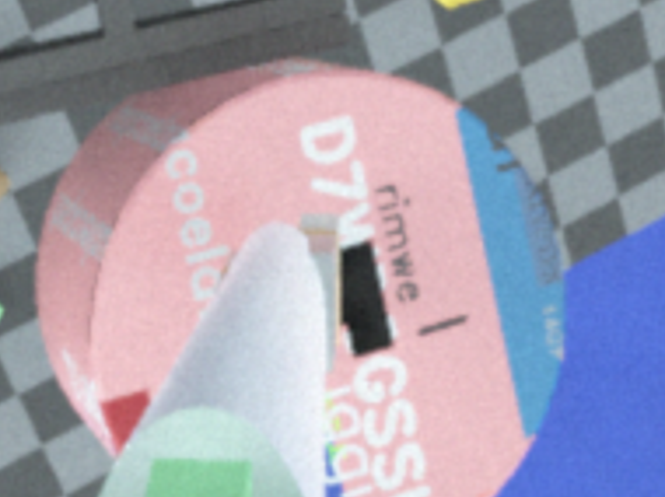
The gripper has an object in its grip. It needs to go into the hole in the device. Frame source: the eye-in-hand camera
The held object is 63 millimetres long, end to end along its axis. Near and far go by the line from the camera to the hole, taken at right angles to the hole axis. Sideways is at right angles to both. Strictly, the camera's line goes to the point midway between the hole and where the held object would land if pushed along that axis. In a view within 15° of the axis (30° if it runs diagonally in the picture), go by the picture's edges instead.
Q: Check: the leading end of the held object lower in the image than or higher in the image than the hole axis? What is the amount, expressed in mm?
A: higher, 0.8 mm
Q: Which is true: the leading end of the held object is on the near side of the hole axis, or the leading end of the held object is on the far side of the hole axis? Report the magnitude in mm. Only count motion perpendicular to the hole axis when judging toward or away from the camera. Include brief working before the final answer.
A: Tip at (285,266), hole at (332,308)
Gap along the axis ≈ 7.9 mm
Pushed straight in, it lands at (249,246)
Its miss has a component of 101.9 px to the near side
Scale that way ≈ 14.89 px/mm
Offset = 101.9 / 14.89 = 6.8 mm
Final answer: near side, 6.8 mm
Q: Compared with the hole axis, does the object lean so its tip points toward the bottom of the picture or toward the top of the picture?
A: up
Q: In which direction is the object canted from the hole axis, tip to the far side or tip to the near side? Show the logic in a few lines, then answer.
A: Tip at (285,266)
30 mm back along its center line: (242,437)
If it were straight, that would be at (477,373)
The difference has a component of 161.5 px to the near side
At about 21.22 px/mm, that's 161.5 / 21.22 = 7.6 mm
Its tail end leans asin(7.6 / 30) = 15° that way, so its tip points to the far side
Final answer: far side
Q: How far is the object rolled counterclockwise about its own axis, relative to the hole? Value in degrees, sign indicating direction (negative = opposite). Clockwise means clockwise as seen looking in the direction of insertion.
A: -12
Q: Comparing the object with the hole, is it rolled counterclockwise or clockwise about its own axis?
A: clockwise
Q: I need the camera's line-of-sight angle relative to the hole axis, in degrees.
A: 21 degrees
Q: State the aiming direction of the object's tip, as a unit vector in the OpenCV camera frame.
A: [0.04, -0.02, 1.00]
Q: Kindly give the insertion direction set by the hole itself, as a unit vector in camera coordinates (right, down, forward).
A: [-0.30, 0.06, 0.95]
